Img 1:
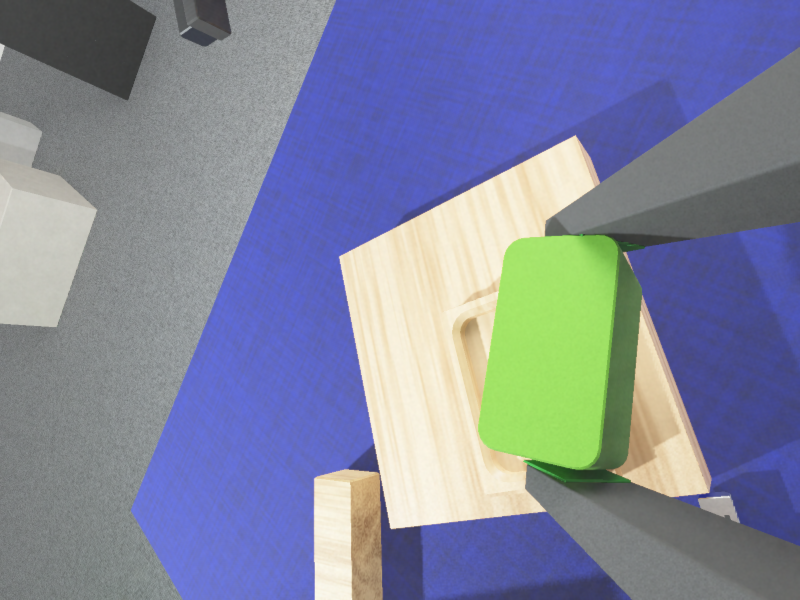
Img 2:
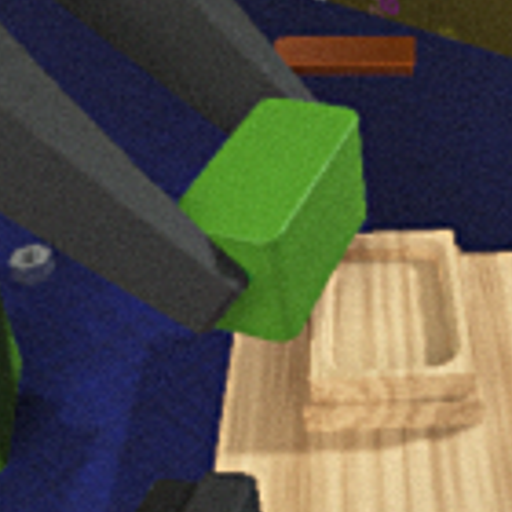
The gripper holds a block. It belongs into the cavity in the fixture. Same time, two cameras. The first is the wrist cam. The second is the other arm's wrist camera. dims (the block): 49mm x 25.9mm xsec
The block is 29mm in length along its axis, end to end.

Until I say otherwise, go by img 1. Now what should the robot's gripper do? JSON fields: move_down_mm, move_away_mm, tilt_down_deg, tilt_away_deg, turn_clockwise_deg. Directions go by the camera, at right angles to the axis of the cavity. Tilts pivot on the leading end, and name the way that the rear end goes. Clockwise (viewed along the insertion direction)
{"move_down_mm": 5.2, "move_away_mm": 23.8, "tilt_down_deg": 9, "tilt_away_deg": 0, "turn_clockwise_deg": -22}
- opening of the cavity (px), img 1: (511, 385)
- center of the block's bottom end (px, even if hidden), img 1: (581, 365)
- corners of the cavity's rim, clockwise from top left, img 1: (453, 321), (530, 293), (582, 463), (493, 477)
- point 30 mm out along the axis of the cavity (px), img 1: (468, 388)
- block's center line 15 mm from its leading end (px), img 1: (565, 354)
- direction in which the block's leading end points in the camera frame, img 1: [0.56, 0.28, 0.78]
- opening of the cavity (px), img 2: (388, 297)
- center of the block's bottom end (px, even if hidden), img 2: (284, 262)
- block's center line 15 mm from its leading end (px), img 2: (276, 213)
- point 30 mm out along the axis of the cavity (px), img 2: (385, 188)
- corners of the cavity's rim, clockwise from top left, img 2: (334, 242), (437, 239), (453, 360), (329, 365)
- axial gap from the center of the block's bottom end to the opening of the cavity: 11 mm
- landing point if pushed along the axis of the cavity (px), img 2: (288, 299)
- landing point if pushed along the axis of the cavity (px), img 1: (591, 365)
